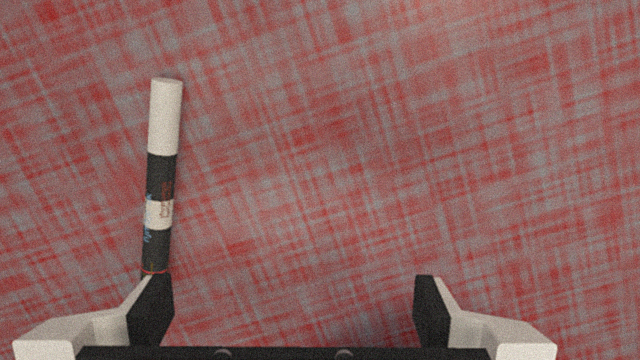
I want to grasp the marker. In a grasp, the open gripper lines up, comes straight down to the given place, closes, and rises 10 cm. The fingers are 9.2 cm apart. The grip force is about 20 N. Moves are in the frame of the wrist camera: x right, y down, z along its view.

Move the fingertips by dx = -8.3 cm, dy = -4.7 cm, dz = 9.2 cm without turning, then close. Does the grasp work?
Yes

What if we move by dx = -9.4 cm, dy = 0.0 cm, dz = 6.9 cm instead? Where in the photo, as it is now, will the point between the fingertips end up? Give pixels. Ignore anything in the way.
[123, 262]

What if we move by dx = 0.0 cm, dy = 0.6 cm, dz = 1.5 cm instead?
[295, 301]

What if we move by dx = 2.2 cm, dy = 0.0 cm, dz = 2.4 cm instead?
[347, 282]

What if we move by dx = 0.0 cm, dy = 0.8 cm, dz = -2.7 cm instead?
[288, 339]

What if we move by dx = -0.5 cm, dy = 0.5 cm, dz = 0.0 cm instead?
[280, 309]

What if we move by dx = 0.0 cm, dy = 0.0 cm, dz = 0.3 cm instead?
[293, 293]

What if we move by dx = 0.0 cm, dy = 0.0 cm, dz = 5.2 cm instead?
[299, 268]
